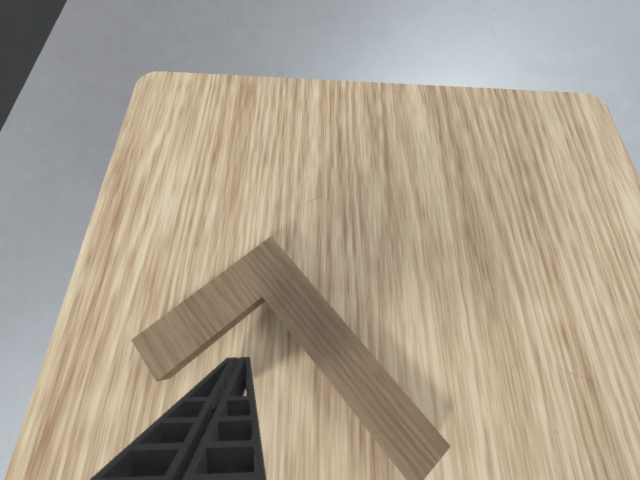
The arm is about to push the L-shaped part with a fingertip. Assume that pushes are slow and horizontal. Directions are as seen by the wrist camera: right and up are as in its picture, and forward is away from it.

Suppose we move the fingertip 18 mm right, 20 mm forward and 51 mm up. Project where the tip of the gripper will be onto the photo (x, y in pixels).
(285, 253)

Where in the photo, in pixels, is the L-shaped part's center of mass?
(291, 337)

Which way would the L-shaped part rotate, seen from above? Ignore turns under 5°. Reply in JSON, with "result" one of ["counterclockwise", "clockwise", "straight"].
{"result": "clockwise"}

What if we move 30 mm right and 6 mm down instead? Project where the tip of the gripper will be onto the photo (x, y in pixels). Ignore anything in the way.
(306, 385)
